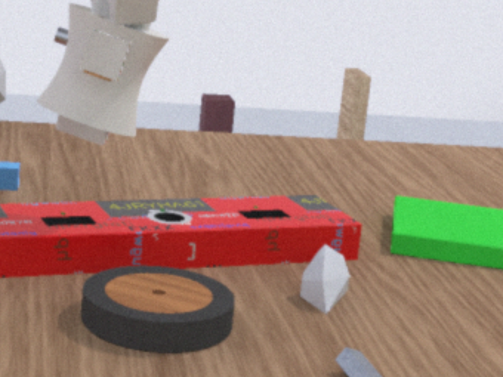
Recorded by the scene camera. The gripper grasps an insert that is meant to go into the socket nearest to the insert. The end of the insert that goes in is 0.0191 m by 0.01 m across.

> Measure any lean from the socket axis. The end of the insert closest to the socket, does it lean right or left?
It leans left.

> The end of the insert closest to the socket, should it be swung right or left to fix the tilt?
It should be swung right.

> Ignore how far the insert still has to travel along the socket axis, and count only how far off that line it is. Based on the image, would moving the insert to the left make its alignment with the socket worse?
No
